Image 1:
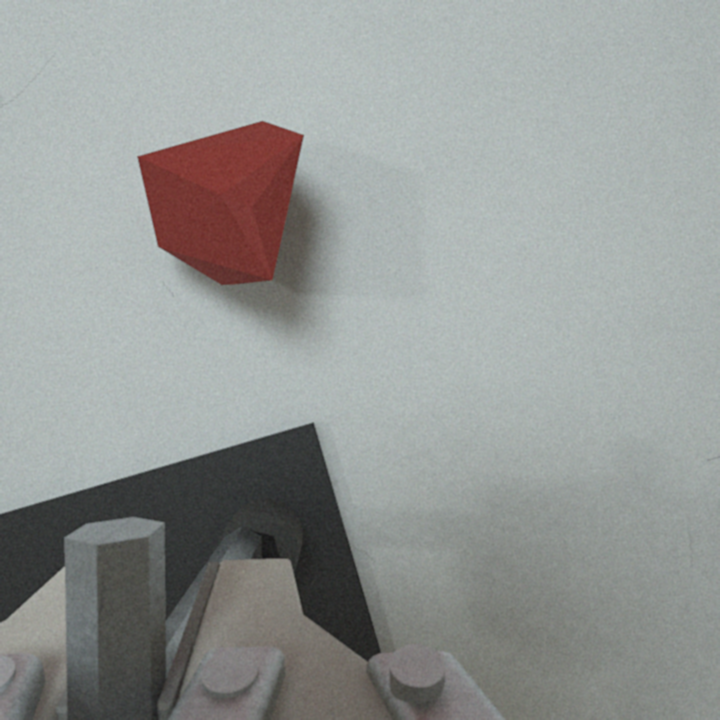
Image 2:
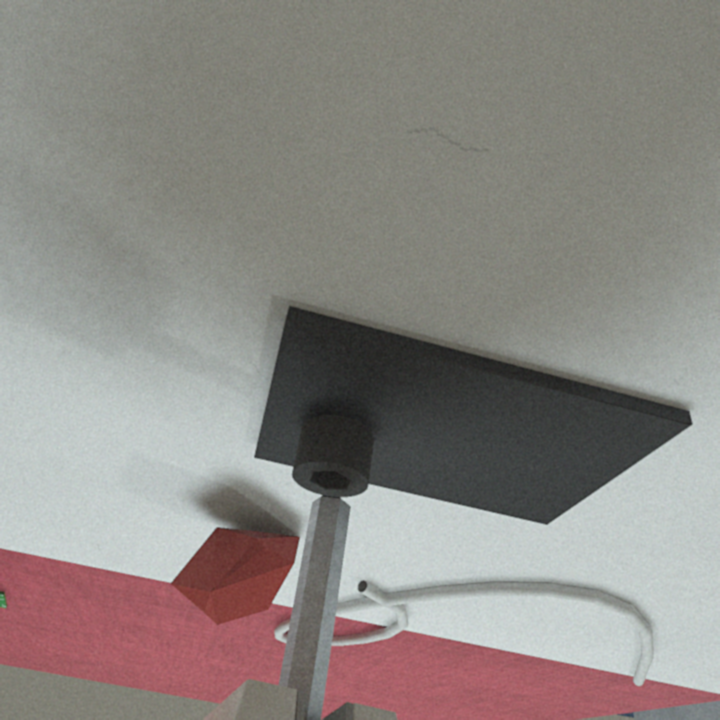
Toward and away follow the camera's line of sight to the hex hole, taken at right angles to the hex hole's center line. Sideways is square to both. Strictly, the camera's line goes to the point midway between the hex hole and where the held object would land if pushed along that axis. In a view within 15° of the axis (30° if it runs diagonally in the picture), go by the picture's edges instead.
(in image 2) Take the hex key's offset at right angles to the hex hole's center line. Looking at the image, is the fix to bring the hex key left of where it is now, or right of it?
The fix is to bring it left.
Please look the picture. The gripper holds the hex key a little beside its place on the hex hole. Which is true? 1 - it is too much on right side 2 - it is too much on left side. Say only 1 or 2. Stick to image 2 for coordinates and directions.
1
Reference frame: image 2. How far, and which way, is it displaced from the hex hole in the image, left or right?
1 mm right
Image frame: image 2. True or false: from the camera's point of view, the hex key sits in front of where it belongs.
False
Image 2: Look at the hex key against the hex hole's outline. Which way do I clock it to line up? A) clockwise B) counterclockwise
B
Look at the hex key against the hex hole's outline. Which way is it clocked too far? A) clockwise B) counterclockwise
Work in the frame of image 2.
A
